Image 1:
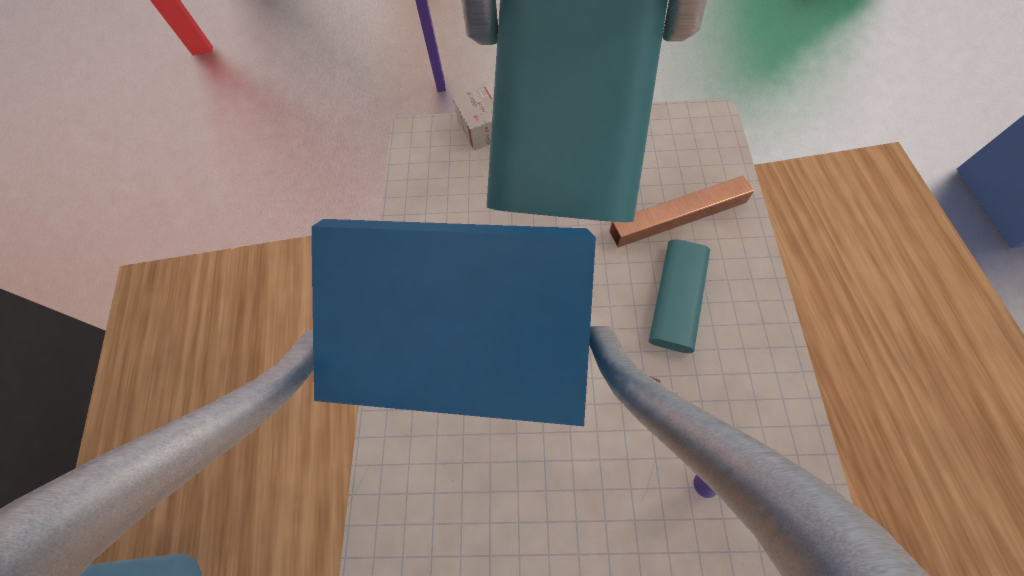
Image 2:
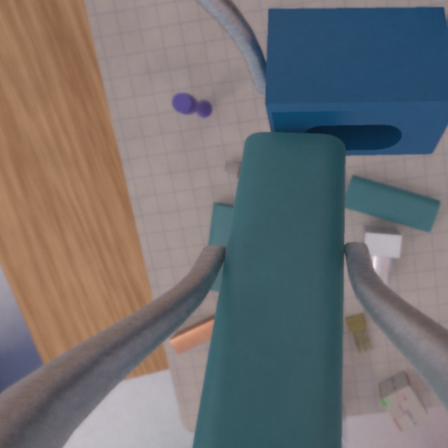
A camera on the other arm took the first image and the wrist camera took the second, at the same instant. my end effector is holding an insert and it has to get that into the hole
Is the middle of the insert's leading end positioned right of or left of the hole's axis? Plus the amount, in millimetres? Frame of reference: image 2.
left, 21.1 mm
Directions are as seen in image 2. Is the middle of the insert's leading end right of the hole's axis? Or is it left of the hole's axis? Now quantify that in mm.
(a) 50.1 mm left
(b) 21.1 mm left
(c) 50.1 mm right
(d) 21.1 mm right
b
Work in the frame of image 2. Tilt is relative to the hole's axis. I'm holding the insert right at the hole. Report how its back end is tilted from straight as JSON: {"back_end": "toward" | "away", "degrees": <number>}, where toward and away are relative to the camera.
{"back_end": "toward", "degrees": 8}
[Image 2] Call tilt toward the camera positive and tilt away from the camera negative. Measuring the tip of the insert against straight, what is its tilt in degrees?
-8°
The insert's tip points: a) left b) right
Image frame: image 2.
b
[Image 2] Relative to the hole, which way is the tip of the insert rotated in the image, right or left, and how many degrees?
Right, 3 degrees
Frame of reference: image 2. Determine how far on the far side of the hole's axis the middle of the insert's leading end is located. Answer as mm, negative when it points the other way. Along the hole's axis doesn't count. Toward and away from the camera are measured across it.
-0.6
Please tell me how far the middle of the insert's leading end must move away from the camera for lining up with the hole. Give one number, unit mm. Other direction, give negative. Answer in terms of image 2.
0.6
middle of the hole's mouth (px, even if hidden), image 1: [477, 225]
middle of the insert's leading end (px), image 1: [559, 213]
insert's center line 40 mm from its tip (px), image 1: [578, 38]
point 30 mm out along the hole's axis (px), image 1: [480, 106]
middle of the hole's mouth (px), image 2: [351, 138]
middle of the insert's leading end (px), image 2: [295, 148]
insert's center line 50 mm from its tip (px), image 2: [283, 276]
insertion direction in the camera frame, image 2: [-0.02, -0.93, 0.36]
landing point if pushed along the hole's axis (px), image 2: [295, 139]
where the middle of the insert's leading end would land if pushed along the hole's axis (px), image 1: [558, 228]
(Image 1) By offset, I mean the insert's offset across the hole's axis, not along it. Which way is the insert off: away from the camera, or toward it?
toward
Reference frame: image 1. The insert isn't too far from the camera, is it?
No, it isn't.
